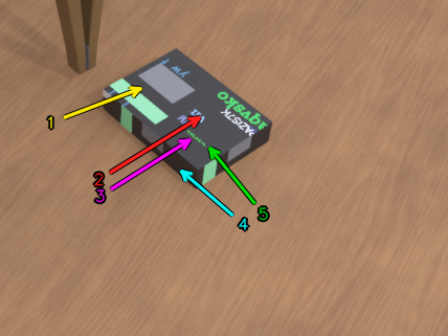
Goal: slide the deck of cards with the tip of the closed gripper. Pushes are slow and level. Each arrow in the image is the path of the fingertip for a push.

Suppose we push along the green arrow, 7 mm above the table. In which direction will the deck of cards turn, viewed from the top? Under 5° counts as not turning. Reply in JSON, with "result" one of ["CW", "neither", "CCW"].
{"result": "neither"}

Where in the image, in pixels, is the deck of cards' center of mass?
(185, 115)
